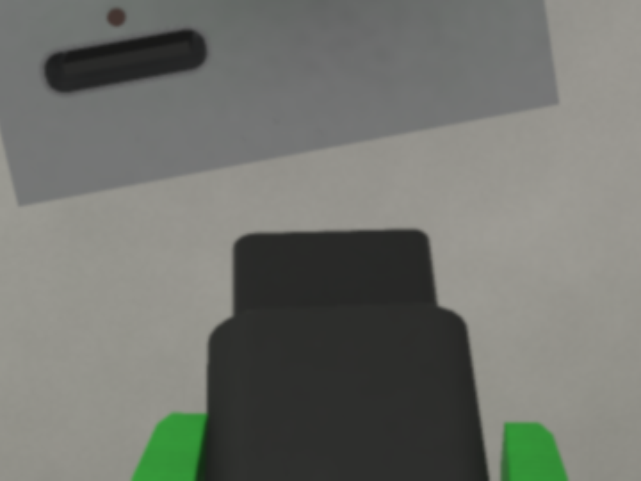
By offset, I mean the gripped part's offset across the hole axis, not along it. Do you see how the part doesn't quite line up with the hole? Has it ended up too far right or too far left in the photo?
It's ended up too far right.

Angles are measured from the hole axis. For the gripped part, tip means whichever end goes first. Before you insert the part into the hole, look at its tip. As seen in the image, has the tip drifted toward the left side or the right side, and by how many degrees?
The left side, 3 degrees

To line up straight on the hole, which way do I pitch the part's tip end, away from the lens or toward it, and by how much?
Away from the lens, 20°

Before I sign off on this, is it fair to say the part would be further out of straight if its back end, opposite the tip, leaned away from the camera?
Yes

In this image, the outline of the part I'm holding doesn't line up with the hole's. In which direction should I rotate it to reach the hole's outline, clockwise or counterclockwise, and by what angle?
Counterclockwise, 12°.

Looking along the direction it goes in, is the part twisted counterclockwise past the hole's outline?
No.
